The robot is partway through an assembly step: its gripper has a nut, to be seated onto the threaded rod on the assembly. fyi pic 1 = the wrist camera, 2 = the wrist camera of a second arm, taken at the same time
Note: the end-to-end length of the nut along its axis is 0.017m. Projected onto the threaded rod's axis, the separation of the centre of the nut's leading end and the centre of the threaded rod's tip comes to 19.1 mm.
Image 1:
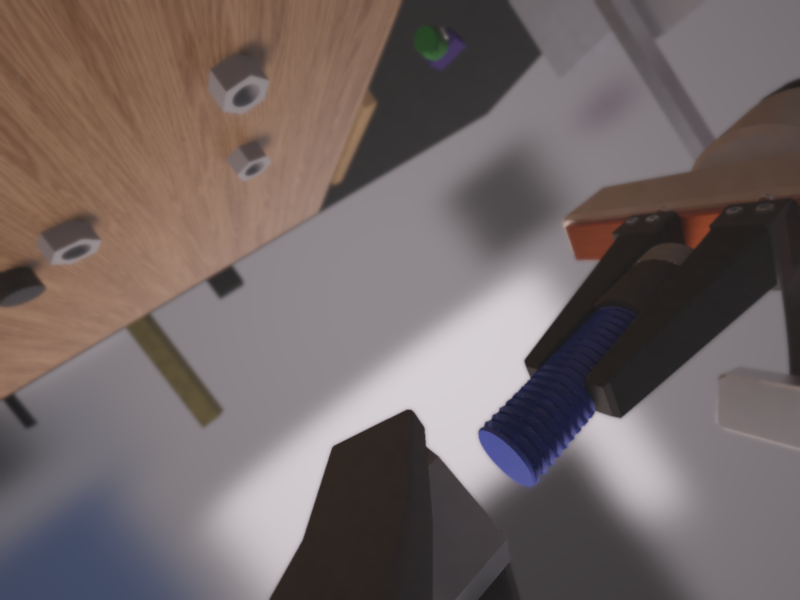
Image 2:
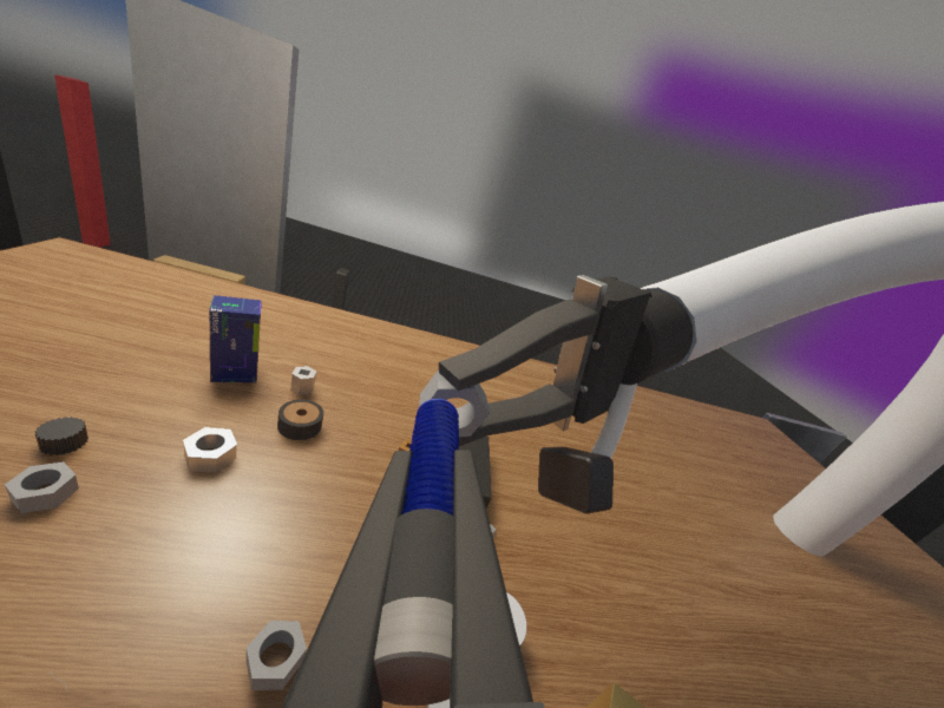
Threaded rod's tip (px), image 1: (503, 457)
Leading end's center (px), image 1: (452, 488)
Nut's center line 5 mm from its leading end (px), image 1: (436, 505)
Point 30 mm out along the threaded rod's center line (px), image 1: (422, 545)
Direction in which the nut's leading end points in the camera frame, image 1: [0.75, -0.59, 0.32]
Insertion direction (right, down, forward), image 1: [0.74, -0.54, 0.39]
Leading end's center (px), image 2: (455, 414)
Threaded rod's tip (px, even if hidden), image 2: (437, 415)
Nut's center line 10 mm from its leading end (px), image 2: (454, 402)
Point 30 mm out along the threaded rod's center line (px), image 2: (440, 381)
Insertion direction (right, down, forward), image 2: [0.03, 0.46, -0.89]
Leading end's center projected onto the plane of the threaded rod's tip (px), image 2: (454, 438)
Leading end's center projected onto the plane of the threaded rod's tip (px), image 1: (507, 431)
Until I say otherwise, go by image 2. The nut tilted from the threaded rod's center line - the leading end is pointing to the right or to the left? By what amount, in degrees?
4° right
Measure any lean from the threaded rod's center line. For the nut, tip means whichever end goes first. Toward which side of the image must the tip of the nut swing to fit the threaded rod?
Left
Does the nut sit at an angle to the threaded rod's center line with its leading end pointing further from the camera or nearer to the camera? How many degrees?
3° further
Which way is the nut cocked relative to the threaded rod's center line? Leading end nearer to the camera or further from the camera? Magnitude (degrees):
3° further
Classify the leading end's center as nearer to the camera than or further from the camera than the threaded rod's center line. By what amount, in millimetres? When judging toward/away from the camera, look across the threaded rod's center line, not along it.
13.0 mm further
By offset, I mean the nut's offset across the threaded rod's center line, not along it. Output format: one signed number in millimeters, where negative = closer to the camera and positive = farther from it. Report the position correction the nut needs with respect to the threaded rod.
-13.0
